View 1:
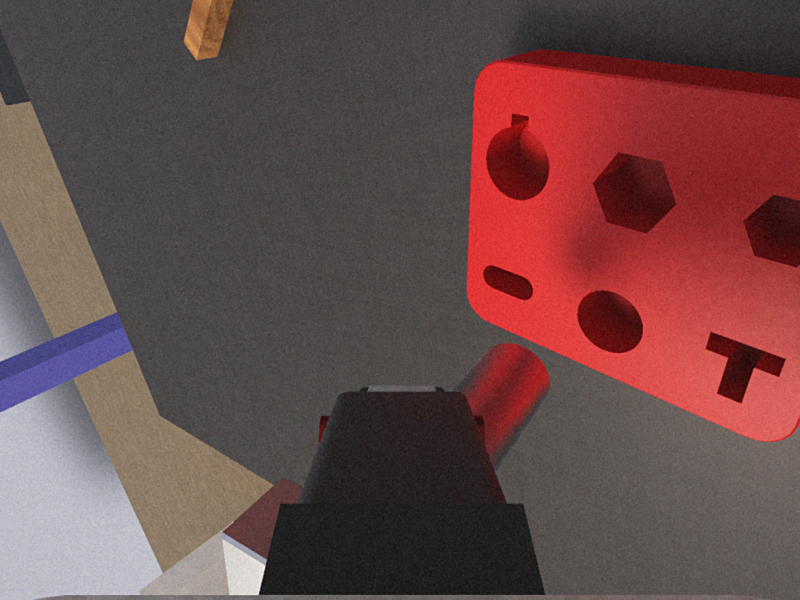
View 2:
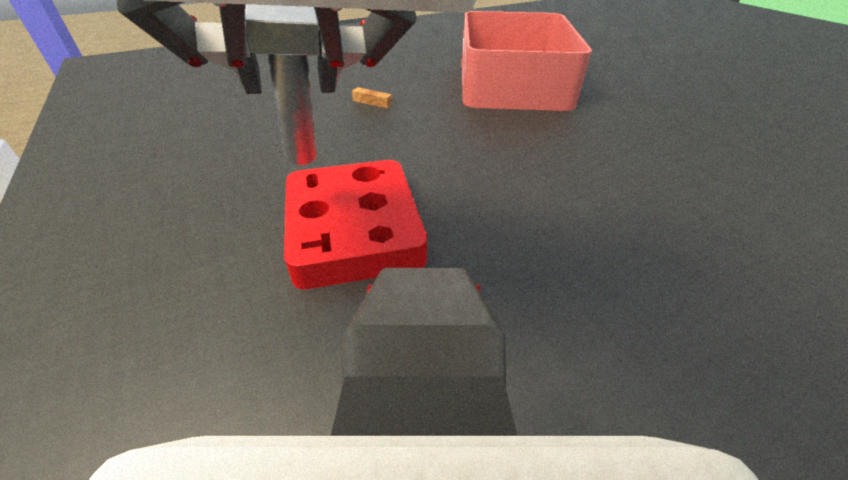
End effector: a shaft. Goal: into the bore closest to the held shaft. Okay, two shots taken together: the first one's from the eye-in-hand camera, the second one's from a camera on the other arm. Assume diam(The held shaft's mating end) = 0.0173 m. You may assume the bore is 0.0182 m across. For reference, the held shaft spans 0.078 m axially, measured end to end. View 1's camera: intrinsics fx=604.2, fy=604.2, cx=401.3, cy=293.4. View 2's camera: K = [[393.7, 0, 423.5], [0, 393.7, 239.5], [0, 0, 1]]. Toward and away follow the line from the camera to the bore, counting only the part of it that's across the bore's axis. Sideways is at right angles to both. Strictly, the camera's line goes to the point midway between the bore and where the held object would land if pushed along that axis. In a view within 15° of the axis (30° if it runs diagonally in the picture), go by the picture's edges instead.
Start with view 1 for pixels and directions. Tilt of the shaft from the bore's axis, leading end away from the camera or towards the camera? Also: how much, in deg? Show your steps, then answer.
If it were straight, the shaft would be seen about 48° from end-on
It's seen about 37° from end-on
Its tail end leans 48 - 37 = 11° towards the camera, so its leading end points away from the camera
Answer: Away, 11°

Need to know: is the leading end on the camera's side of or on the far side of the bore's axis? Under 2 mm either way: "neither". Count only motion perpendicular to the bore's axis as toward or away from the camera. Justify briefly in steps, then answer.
View 1: leading end at (514, 376), bore at (608, 322)
View 2: leading end at (300, 154), bore at (313, 209)
Let g be the gap along the axis, d the offset away from view 1's camera, and s the offset downward in view 1
s ≈ -5.2 mm
In view 1 it looks 24.2 mm out along the axis: 0.62 g + 0.79 d + 0.02 s = 24.2
In view 2 it looks -0.5 mm across the axis (right is positive): -0.8 d - 0.6 s = -0.5
Solving: g = 33.4 mm, d = 4.5 mm
Answer: Far side
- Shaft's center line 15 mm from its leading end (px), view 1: (488, 409)
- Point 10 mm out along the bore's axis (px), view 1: (590, 339)
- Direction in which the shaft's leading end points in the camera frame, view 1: [0.52, -0.37, 0.77]
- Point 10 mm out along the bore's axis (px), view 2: (310, 195)
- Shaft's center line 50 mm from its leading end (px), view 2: (289, 70)
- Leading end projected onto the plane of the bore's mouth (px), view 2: (311, 202)
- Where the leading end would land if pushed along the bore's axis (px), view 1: (584, 316)
